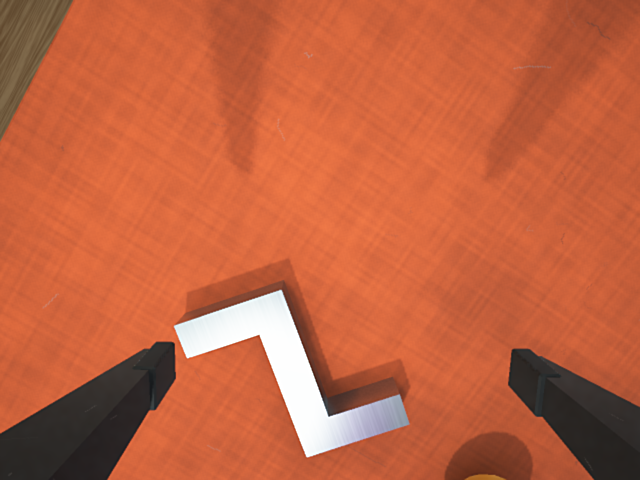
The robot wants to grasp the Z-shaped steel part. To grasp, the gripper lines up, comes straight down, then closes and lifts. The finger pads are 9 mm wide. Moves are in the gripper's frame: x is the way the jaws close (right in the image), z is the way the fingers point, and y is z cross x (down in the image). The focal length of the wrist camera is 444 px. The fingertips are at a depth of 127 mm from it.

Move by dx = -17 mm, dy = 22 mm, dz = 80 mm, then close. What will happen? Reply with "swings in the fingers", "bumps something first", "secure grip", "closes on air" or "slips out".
bumps something first

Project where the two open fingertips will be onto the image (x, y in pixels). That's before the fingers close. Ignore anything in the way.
(191, 330) and (394, 335)
